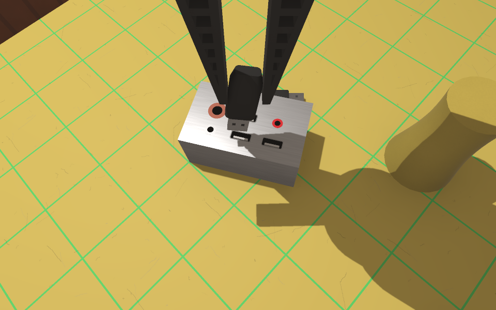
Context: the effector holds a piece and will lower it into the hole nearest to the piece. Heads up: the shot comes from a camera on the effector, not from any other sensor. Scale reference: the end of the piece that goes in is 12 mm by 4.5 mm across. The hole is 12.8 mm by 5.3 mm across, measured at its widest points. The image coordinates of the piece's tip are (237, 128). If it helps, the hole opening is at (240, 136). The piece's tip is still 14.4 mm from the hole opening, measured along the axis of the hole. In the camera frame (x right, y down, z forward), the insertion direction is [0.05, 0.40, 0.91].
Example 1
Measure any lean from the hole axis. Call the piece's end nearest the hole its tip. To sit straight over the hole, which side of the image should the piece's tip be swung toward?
Right

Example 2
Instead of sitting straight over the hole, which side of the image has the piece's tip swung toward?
Left

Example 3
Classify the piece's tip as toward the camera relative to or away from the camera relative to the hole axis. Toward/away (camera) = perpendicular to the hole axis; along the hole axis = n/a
Toward

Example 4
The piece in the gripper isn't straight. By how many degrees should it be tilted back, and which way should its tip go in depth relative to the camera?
12°, tip away from the camera

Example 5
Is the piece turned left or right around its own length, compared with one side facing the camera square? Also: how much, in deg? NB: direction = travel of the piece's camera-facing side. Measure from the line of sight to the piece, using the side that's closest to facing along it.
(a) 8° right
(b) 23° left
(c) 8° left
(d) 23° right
a

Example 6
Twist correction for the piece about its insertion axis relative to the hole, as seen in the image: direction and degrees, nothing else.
clockwise 16°
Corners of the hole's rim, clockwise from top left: (232, 130), (251, 134), (249, 141), (230, 137)
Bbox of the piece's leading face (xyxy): [227, 124, 247, 131]
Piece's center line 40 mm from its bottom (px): (247, 75)
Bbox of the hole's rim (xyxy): [230, 130, 251, 141]
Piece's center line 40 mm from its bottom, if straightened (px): (231, 88)
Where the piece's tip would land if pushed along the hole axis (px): (238, 139)
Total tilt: 18°
